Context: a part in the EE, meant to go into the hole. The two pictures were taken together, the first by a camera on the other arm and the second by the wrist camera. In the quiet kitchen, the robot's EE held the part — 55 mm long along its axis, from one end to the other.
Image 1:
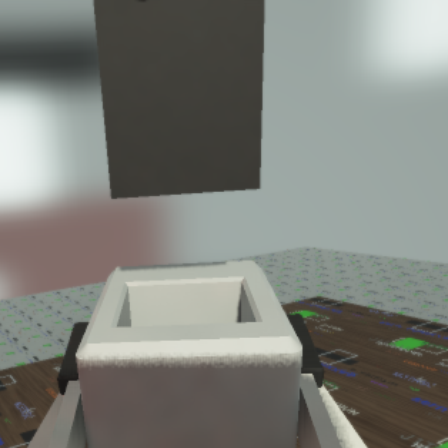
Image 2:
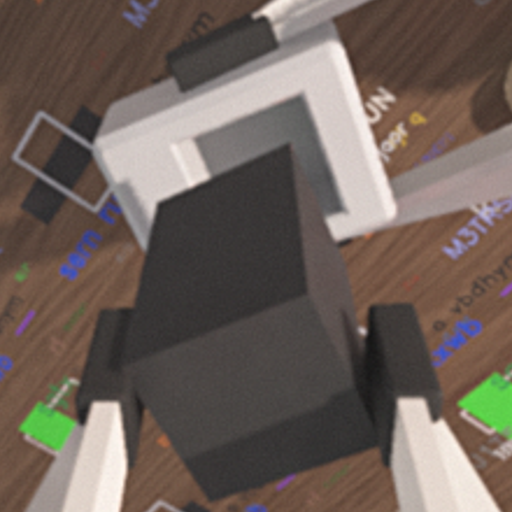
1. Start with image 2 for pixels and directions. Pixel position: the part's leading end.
(252, 233)

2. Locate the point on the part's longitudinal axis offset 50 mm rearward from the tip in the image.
(254, 385)

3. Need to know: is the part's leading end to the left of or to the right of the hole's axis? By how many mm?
left, 2 mm

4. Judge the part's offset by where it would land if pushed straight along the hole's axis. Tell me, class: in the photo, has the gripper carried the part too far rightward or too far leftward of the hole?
It has carried it too far leftward.

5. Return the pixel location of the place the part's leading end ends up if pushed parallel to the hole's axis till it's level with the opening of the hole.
(252, 183)

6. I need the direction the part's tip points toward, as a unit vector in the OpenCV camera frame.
[0.04, -0.56, 0.83]

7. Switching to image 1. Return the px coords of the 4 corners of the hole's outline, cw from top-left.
(127, 282), (241, 277), (257, 320), (115, 325)

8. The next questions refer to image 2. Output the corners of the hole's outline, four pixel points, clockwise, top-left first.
(175, 146), (301, 94), (344, 213), (226, 256)

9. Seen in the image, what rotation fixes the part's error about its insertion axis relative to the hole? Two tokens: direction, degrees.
clockwise 3

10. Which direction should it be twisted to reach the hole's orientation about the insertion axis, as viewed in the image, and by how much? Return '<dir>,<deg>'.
clockwise,3

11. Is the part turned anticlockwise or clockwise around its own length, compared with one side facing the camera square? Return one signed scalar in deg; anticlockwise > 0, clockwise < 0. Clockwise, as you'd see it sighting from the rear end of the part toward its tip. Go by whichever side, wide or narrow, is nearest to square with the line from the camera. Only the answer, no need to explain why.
24

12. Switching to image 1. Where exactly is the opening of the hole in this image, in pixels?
(184, 299)

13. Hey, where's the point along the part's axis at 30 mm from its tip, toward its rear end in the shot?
(175, 17)

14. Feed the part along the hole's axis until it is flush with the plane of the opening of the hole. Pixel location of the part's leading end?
(185, 296)

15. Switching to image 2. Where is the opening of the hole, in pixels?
(261, 180)

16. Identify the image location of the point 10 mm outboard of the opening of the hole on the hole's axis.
(262, 199)

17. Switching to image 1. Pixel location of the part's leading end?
(181, 184)

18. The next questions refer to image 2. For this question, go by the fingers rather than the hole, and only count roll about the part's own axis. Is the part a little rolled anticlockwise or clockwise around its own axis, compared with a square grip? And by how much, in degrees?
anticlockwise, 24°

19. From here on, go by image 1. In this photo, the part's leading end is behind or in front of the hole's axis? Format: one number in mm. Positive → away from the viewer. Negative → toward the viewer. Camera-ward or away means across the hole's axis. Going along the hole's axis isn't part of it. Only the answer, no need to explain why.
2

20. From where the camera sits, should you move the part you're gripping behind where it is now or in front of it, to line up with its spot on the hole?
In front
